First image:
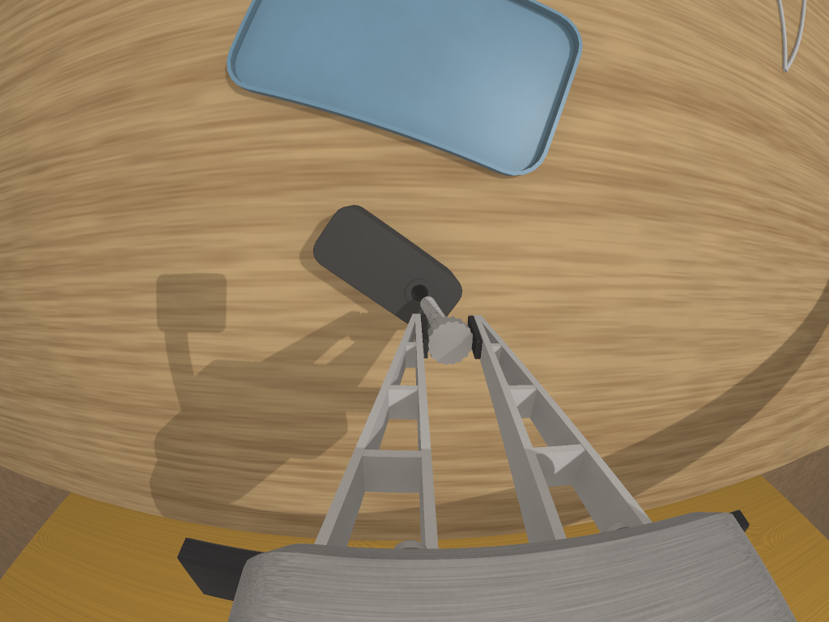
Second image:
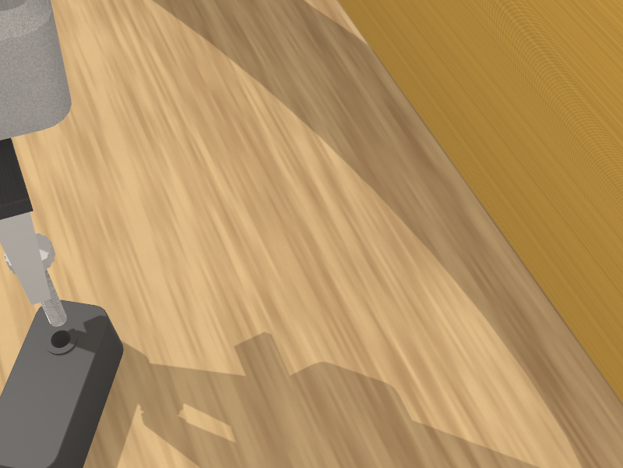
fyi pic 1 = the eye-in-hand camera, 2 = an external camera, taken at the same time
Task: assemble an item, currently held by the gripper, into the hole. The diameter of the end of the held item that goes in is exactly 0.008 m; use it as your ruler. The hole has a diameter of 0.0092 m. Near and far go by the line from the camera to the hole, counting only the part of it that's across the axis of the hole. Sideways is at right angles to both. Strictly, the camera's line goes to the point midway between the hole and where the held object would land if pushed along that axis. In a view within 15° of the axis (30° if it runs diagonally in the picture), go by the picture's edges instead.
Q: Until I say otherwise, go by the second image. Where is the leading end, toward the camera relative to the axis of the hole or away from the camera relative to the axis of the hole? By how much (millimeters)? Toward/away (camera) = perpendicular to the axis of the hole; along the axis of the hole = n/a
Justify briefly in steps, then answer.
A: The second image: leading end at x=58, y=320, hole at x=60, y=339
The first image: leading end at x=427, y=303, hole at x=419, y=292
Let g be the gap along the axis, d the offset away from the second image's camera, and s the offset to the right in the second image
s ≈ 3.6 mm
In the second image it looks 7.9 mm out along the axis: 0.54 g + 0.84 d - 0.01 s = 7.9
In the first image it looks 2.6 mm across the axis (right is positive): 1.0 d - 0.07 s = 2.6
Solving: g = 10.3 mm, d = 2.9 mm
Answer: away, 2.9 mm
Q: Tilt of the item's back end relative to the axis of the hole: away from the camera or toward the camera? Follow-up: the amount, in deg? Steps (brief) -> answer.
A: Leading end at x=58, y=320
10 mm back along its center line: x=52, y=306
If it were straight, that would be at x=51, y=309
The difference has a component of 1.7 px away from the camera
At about 1.85 px/mm, that's 1.7 / 1.85 = 0.9 mm
Its back end leans asin(0.9 / 10) = 5° that way, so its leading end points toward the camera
Answer: away, 5°
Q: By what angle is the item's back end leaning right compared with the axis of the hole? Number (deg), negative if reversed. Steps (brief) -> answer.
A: Leading end at x=58, y=320
10 mm back along its center line: x=52, y=306
If it were straight, that would be at x=51, y=309
The difference has a component of 2.0 px right
At about 2.36 px/mm, that's 2.0 / 2.36 = 0.8 mm
Its back end leans asin(0.8 / 10) = 5° that way, so its leading end points left
Answer: 5
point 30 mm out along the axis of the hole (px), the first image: x=423, y=308
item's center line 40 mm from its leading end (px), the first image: x=445, y=334
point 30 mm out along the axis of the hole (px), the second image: x=40, y=307
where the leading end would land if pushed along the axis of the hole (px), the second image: x=64, y=330
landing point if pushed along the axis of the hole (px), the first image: x=426, y=298
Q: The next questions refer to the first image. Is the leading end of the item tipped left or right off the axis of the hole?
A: left
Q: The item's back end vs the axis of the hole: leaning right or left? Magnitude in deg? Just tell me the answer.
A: right, 6°
